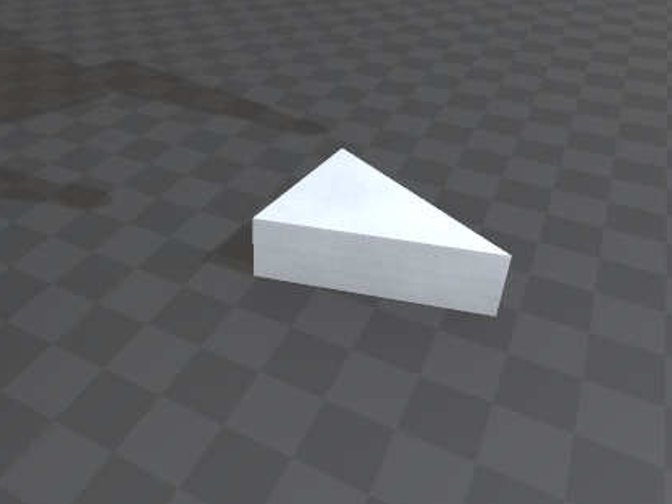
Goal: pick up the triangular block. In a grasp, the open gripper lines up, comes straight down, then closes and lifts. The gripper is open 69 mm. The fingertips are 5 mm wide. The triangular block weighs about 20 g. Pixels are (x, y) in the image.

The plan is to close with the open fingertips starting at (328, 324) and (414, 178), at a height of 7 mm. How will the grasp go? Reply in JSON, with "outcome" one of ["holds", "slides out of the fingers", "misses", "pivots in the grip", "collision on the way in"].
{"outcome": "holds"}
